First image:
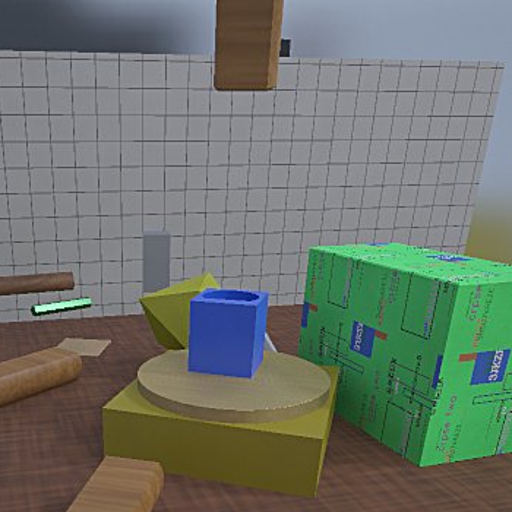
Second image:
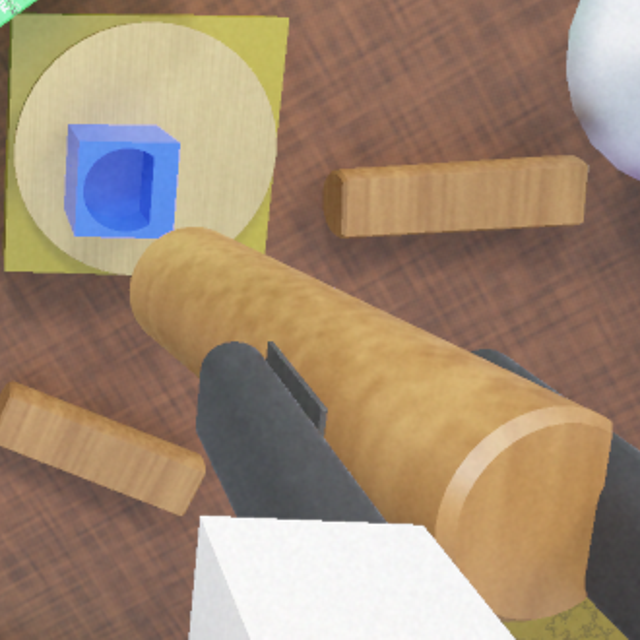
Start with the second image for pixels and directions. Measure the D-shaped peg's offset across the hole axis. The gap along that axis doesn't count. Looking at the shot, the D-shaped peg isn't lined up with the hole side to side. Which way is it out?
Left
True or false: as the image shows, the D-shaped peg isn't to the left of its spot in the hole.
False
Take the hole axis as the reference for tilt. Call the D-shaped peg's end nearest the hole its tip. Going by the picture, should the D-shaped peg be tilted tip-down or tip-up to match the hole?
tip-up
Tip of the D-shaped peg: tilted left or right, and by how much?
Left by 13°
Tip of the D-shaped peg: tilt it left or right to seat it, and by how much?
Right by 13°
